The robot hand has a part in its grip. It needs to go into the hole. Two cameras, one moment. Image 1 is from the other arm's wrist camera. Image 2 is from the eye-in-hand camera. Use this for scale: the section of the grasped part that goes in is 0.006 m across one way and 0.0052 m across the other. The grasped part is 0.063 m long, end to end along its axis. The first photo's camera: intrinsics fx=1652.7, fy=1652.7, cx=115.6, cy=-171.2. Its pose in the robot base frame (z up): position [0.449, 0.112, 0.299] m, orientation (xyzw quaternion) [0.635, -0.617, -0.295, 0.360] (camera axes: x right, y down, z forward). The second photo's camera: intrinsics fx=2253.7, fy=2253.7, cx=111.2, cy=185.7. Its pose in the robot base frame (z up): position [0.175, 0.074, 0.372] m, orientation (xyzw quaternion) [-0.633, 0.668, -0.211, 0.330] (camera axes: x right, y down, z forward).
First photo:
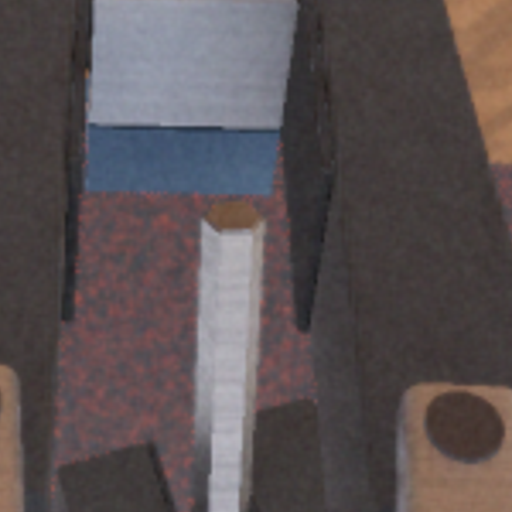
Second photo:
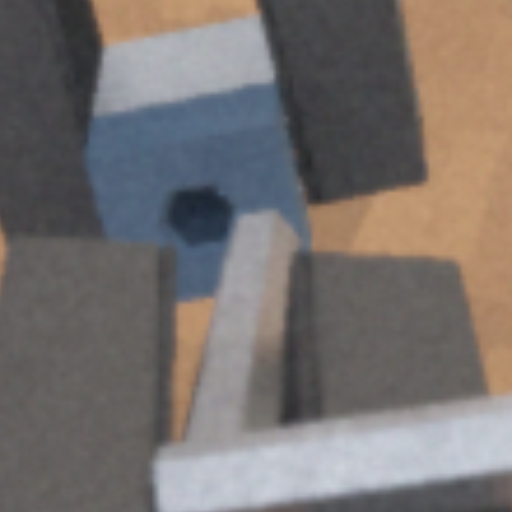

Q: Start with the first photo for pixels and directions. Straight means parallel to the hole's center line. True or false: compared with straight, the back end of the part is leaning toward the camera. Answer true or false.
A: true
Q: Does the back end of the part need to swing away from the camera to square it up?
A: Yes
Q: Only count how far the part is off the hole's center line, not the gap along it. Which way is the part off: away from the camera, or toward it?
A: toward
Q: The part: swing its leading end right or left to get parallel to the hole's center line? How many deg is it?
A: 4° right
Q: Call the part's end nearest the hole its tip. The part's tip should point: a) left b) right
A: b
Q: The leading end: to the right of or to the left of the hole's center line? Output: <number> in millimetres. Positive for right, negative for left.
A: 6.3
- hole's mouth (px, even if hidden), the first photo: [175, 127]
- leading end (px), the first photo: [233, 215]
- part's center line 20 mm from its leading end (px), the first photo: [226, 384]
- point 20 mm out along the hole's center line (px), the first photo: [163, 264]
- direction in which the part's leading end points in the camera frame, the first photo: [0.01, -0.93, -0.37]
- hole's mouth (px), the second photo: [199, 220]
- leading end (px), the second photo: [263, 243]
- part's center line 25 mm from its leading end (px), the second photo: [248, 325]
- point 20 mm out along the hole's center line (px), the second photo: [190, 343]
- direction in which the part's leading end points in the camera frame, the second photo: [0.11, -0.20, 0.97]
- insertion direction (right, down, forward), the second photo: [0.07, -0.46, 0.88]
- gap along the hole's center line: 9.8 mm
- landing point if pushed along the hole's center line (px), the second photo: [264, 186]
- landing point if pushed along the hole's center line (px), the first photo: [242, 146]
